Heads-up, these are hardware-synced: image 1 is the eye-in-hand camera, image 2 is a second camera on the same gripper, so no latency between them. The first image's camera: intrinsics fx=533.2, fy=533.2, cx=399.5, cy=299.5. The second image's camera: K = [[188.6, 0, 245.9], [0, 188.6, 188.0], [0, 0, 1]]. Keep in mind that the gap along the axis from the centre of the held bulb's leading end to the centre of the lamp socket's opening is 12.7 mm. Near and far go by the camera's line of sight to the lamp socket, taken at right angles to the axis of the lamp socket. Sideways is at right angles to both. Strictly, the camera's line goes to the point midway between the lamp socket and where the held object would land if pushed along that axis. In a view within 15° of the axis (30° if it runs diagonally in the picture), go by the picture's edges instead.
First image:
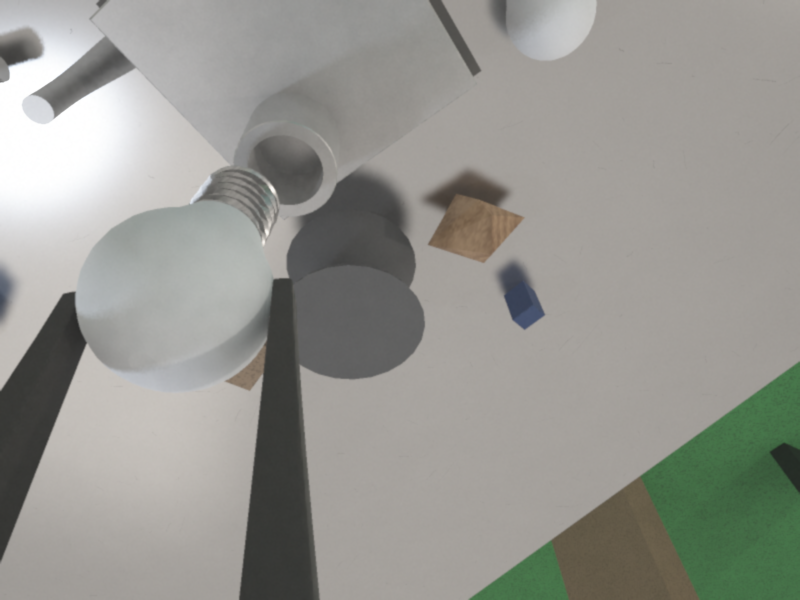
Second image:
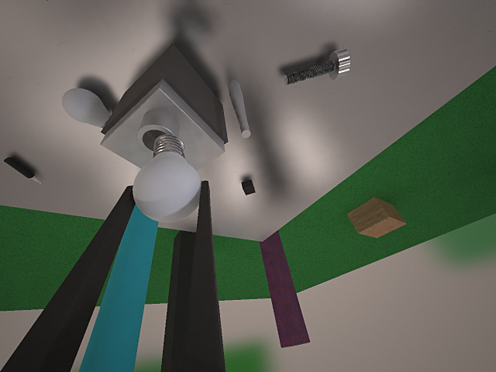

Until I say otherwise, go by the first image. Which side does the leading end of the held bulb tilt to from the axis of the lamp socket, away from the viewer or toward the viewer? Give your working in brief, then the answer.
Leading end at (243, 199)
50 mm back along its center line: (190, 287)
If it were straight, that would be at (211, 286)
The difference has a component of 7.9 px away from the viewer
At about 2.94 px/mm, that's 7.9 / 2.94 = 2.7 mm
Its back end leans asin(2.7 / 50) = 3° that way, so its leading end points toward the viewer
Answer: toward

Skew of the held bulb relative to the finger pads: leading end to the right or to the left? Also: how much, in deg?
9° right

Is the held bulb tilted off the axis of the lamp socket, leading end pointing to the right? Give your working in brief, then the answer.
Leading end at (243, 199)
50 mm back along its center line: (190, 287)
If it were straight, that would be at (211, 286)
The difference has a component of 20.7 px to the left
At about 4.01 px/mm, that's 20.7 / 4.01 = 5.2 mm
Its back end leans asin(5.2 / 50) = 6° that way, so its leading end points to the right
Answer: yes

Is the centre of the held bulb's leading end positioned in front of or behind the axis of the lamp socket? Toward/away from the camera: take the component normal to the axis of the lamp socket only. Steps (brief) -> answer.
The first image: leading end at (243, 199), lamp socket at (285, 171)
The second image: leading end at (169, 145), lamp socket at (157, 141)
Let g be the gap along the axis, d the offset away from the first image's camera, and s the offset to the right in the first image
s ≈ -10.8 mm
In the first image it looks 12.9 mm out along the axis: 0.43 g + 0.9 d + 0.06 s = 12.9
In the second image it looks 0.1 mm out along the axis: 0.61 g - 0.79 d + 0.06 s = 0.1
Solving: g = 12.8 mm, d = 8.9 mm
Answer: behind
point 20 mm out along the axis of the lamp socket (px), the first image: (279, 197)
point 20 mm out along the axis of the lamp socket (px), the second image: (154, 155)
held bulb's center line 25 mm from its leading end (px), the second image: (169, 163)
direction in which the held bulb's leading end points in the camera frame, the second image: [-0.26, -0.73, 0.63]
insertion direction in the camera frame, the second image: [-0.15, -0.76, 0.64]
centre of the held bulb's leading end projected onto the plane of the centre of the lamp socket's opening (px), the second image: (170, 137)
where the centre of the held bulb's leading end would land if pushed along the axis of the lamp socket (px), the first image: (249, 182)
